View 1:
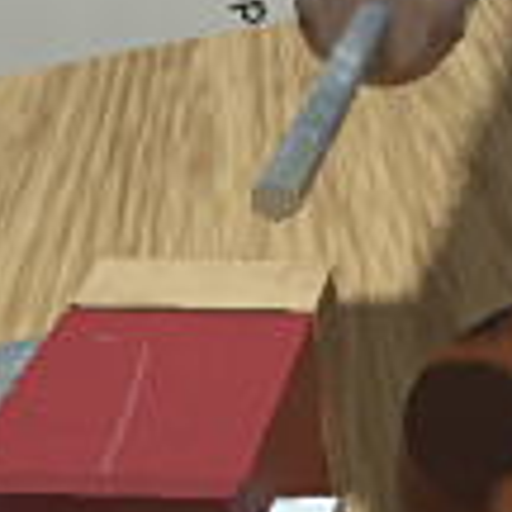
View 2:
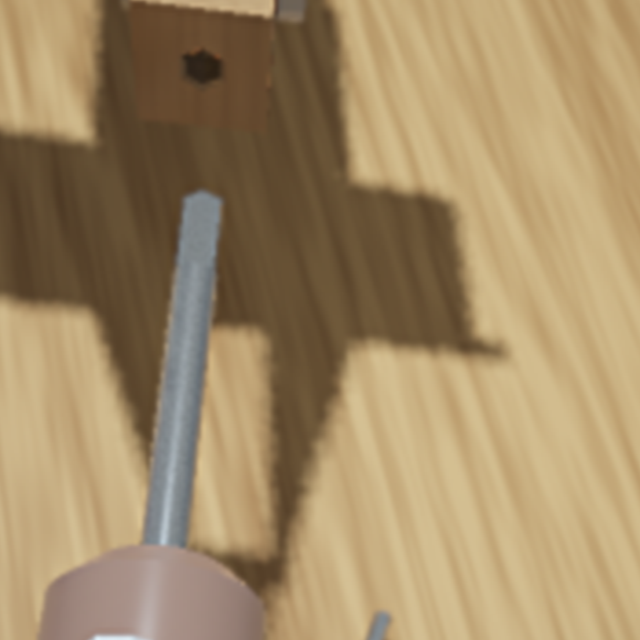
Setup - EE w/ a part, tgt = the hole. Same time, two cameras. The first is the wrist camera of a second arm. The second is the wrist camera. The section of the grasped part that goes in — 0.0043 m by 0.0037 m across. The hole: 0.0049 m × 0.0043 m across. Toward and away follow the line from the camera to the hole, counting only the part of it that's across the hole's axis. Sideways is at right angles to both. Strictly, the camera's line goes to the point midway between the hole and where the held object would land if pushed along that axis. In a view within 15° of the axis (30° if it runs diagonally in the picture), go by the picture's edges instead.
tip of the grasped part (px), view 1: (275, 201)
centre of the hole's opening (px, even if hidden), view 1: (229, 365)
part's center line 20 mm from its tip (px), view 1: (325, 107)
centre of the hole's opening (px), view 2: (202, 70)
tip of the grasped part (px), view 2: (204, 204)
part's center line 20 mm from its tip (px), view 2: (186, 353)
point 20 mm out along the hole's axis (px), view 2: (187, 193)
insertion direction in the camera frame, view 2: [-0.01, -0.86, 0.50]
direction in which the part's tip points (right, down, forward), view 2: [-0.01, -0.86, 0.51]
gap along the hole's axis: 22.7 mm
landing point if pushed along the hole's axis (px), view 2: (219, 62)
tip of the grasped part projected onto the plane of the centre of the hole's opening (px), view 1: (198, 348)
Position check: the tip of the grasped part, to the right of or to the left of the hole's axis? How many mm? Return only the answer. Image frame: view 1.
2.4 mm left
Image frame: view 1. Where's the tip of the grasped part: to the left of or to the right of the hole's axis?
left
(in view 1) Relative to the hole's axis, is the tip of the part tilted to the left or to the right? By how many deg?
0°
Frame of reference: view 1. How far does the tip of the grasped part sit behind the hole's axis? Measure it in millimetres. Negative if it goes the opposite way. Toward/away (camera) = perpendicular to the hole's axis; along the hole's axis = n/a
-0.2
